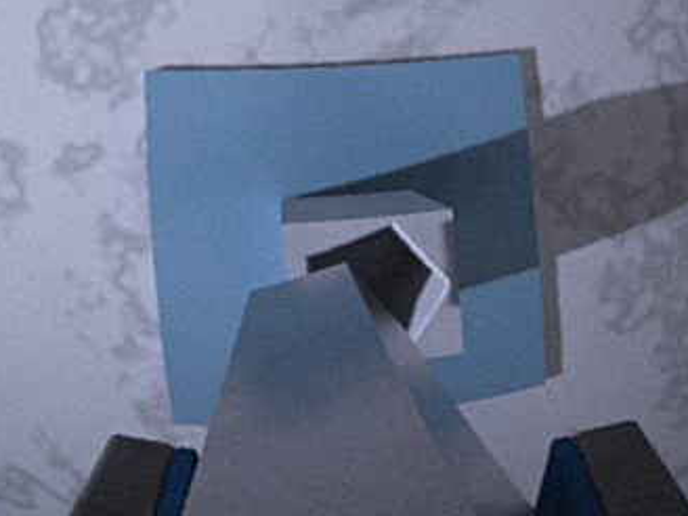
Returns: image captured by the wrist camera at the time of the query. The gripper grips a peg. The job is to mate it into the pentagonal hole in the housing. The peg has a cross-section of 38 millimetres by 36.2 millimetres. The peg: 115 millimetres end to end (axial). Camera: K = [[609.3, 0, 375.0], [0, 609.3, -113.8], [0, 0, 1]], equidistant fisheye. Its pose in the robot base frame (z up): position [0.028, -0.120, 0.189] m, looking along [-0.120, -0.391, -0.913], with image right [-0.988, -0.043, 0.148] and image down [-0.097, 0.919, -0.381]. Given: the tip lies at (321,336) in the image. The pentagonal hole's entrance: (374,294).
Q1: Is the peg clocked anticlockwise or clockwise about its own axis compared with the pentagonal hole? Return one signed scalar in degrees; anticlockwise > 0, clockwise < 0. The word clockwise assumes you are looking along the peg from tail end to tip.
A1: -2.9

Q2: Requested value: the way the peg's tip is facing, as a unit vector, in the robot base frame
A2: [-0.02, 0.03, -1.00]

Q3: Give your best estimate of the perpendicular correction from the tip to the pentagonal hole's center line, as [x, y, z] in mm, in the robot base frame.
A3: [-15.7, -4.8, 0.0]

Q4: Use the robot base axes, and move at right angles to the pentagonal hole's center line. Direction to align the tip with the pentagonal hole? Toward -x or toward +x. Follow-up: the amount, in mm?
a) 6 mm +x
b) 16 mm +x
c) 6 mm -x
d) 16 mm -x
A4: d

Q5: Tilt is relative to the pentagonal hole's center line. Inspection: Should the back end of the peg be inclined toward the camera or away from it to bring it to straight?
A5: The back end should be inclined 2.0° away from the camera.

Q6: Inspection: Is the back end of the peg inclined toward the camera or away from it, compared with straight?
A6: The back end is inclined 2.0° toward the camera.

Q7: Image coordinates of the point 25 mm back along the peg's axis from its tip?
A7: (327,371)

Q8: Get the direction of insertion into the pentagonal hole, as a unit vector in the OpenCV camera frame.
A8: [-0.15, 0.38, 0.91]

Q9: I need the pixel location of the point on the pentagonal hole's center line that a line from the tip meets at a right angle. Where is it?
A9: (389,318)

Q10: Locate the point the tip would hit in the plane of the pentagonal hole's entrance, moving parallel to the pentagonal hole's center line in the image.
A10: (316,308)
